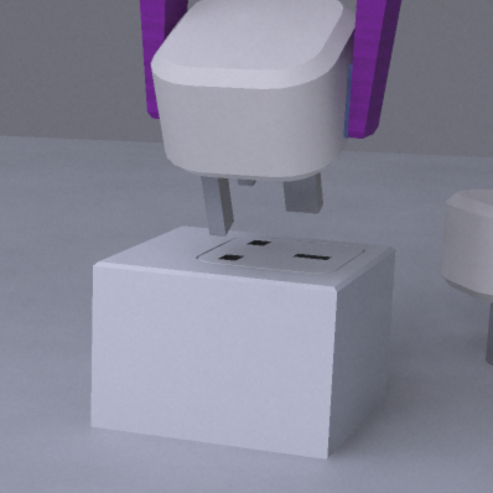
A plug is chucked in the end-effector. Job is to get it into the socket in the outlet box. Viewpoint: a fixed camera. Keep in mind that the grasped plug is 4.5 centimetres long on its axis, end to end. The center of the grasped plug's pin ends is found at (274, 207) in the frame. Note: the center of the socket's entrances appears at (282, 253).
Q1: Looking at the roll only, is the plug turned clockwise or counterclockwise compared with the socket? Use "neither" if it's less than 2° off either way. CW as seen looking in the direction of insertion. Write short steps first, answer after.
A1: Across its tip, its midline runs from (228, 203) to (321, 210)
Matched to the socket, that would run from (228, 203) to (321, 210)
So it's rolled about 0°
Answer: neither
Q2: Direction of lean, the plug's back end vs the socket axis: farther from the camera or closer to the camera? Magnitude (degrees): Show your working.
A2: If it were straight, the plug would be seen about 81° from end-on
It's seen about 58° from end-on
Its back end leans 81 - 58 = 23° closer to the camera, so its tip points farther from the camera
Answer: Closer, 23°
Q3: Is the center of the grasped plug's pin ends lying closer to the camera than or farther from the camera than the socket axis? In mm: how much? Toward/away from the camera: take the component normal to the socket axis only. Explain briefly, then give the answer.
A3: Tip at (274, 207), socket at (282, 253)
Gap along the axis ≈ 12.4 mm
Pushed straight in, it lands at (272, 258)
Its miss has a component of 5.5 px closer to the camera
Scale that way ≈ 0.78 px/mm
Offset = 5.5 / 0.78 = 7.1 mm
Answer: Closer, 7.1 mm
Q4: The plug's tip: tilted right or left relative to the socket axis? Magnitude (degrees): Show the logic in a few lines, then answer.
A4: Tip at (274, 207)
30 mm back along its center line: (260, 92)
If it were straight, that would be at (280, 77)
The difference has a component of 18.3 px left
At about 4.4 px/mm, that's 18.3 / 4.4 = 4.2 mm
Its back end leans asin(4.2 / 30) = 8° that way, so its tip points right
Answer: Right, 8°
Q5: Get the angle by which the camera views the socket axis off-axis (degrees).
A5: 79°
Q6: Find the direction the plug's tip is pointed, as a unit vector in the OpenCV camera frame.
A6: [0.10, 0.77, 0.63]
